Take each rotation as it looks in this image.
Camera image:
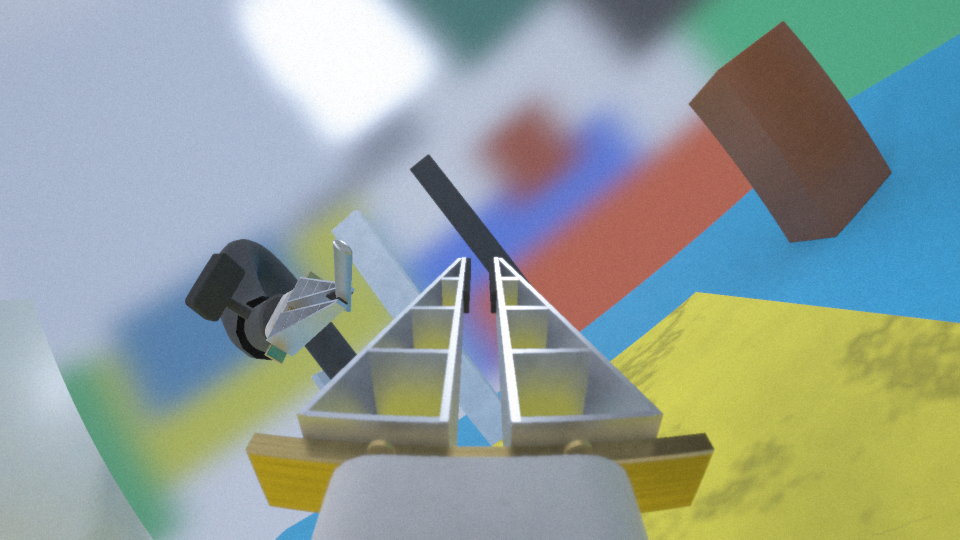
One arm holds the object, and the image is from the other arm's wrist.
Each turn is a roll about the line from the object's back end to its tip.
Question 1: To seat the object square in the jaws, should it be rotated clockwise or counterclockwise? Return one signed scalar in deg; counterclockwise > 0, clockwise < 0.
14
